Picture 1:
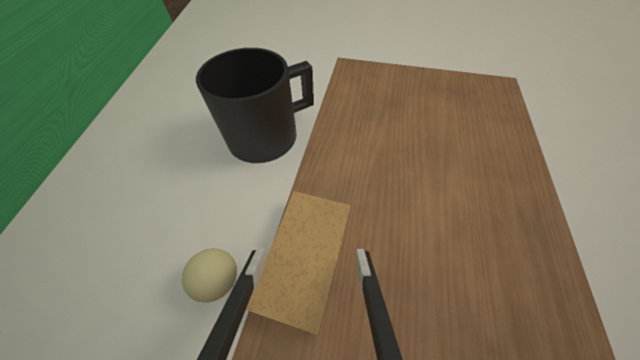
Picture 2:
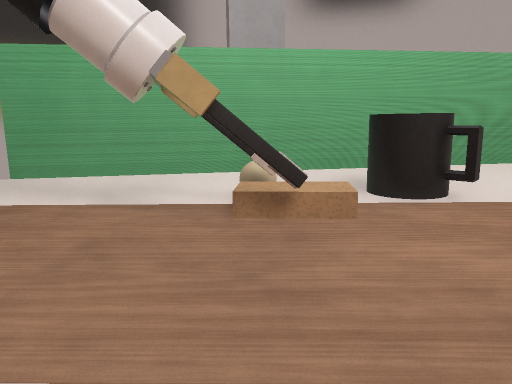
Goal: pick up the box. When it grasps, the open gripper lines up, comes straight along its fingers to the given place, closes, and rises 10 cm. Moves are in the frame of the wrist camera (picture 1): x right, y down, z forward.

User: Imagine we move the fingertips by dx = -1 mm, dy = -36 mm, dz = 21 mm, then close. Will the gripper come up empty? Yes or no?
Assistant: Yes

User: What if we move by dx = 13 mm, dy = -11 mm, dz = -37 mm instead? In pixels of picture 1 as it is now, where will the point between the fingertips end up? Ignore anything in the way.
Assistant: [331, 258]

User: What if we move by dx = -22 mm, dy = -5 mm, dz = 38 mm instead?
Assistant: [286, 237]

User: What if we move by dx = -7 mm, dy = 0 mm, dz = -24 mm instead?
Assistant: [297, 269]

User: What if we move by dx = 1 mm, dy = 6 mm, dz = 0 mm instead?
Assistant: [312, 265]

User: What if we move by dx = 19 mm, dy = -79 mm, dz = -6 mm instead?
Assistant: [337, 146]

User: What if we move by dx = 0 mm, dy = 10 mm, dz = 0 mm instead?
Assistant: [310, 270]

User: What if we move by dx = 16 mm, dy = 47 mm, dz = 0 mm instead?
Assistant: [332, 321]
